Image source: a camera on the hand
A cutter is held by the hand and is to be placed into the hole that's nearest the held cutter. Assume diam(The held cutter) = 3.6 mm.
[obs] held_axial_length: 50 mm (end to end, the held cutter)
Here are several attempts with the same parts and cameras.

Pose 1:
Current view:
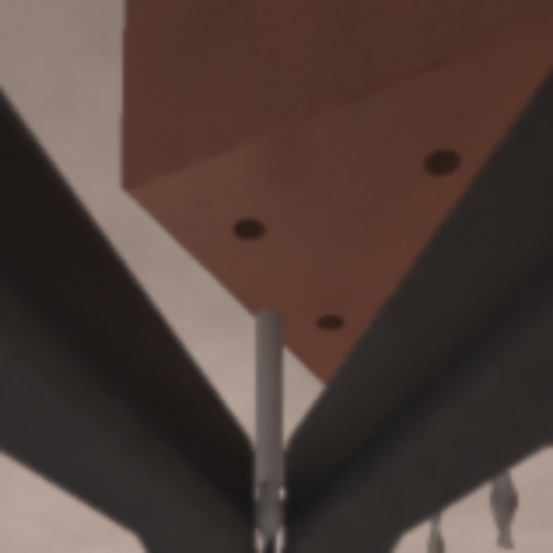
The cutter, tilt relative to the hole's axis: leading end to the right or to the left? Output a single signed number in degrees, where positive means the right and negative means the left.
0
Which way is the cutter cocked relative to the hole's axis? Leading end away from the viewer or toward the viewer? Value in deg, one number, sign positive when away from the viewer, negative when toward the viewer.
0
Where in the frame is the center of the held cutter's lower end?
(269, 315)

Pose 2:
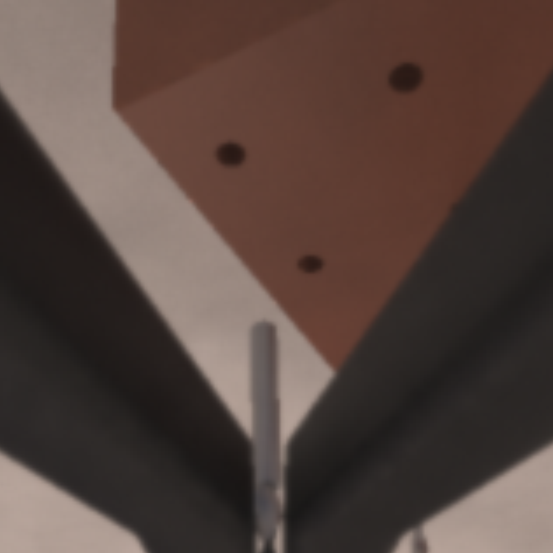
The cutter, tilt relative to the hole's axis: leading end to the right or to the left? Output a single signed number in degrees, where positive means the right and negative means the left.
-1
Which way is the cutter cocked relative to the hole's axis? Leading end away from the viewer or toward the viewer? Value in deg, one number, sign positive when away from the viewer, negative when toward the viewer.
1
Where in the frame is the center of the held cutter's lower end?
(263, 327)

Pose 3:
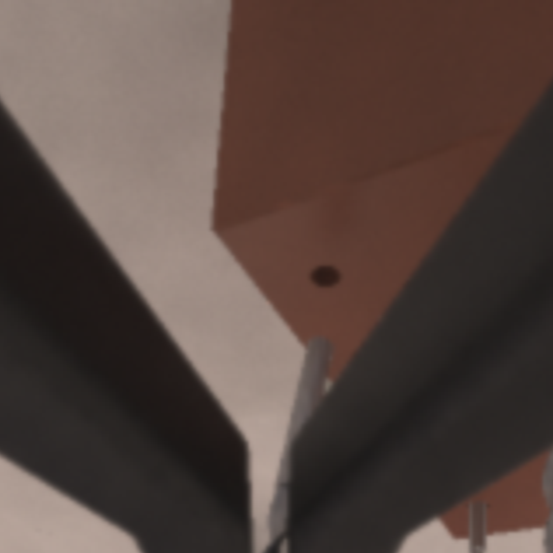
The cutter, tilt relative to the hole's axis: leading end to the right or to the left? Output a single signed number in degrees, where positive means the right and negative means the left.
8
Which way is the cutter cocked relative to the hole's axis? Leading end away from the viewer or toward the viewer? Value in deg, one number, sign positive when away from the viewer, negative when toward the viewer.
4
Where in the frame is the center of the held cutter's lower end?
(321, 344)

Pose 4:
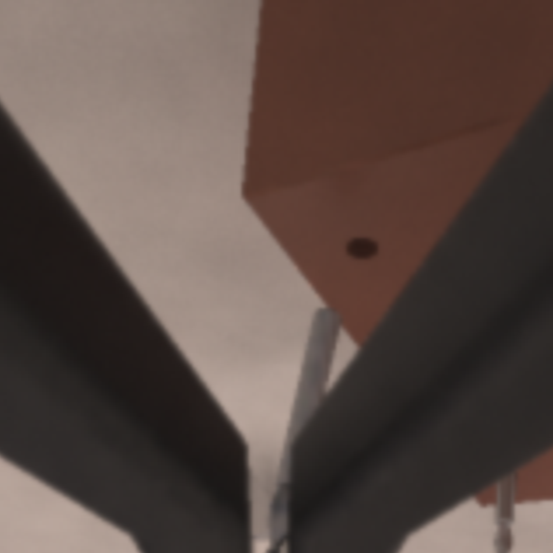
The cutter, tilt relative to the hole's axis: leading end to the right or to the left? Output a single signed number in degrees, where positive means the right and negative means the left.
8
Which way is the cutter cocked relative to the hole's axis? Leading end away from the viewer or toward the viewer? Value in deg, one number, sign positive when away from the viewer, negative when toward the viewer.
-5
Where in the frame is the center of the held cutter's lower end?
(328, 313)

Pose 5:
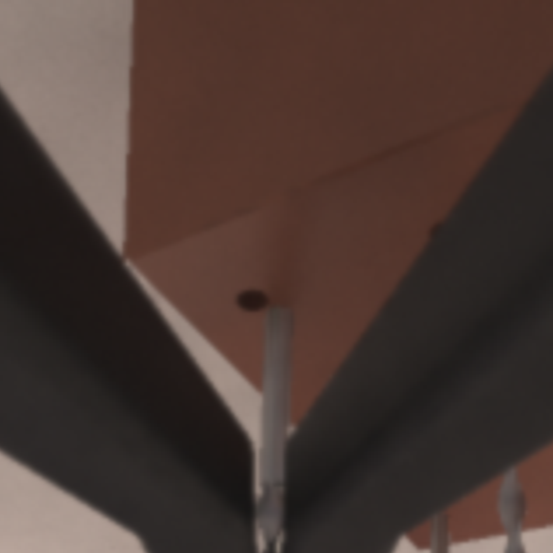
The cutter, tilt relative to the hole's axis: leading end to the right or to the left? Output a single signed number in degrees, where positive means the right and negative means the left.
2
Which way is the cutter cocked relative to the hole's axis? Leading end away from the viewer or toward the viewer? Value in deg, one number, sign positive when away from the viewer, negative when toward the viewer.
-7
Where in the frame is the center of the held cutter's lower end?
(279, 311)

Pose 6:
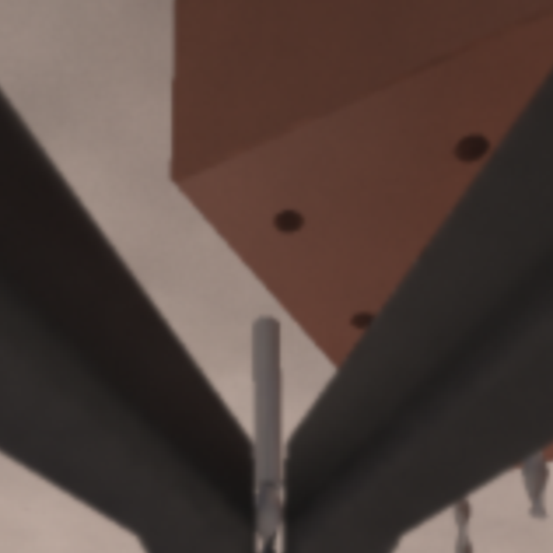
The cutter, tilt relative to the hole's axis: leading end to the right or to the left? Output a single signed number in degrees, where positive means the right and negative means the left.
-1
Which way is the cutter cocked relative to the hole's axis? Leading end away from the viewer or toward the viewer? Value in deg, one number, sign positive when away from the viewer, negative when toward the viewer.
-1
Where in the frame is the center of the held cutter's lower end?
(266, 322)

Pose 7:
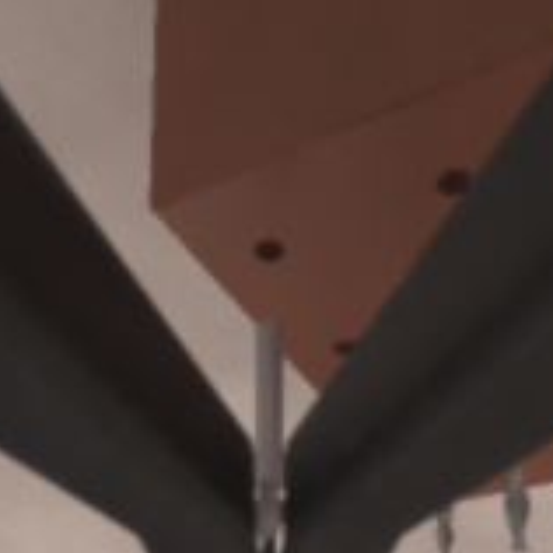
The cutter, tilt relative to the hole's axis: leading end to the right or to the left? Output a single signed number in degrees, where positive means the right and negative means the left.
0
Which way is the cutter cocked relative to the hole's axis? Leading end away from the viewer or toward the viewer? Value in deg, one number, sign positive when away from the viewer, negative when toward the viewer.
0
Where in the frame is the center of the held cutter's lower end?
(269, 326)

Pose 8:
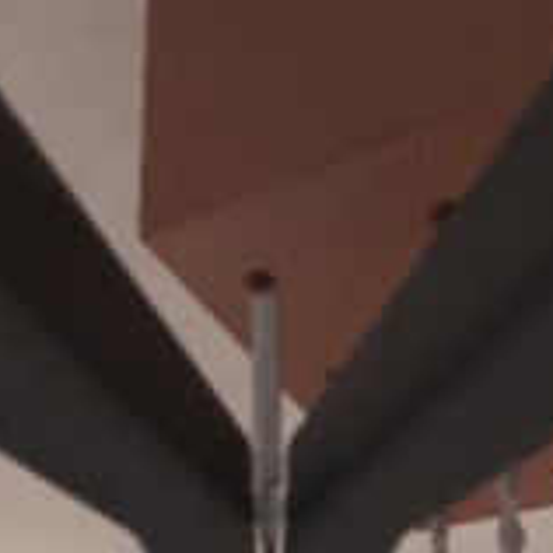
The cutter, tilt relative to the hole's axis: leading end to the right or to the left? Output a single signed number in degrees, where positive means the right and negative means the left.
-1
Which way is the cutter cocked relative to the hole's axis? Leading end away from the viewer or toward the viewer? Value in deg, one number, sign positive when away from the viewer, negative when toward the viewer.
-15
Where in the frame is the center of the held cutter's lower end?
(265, 298)
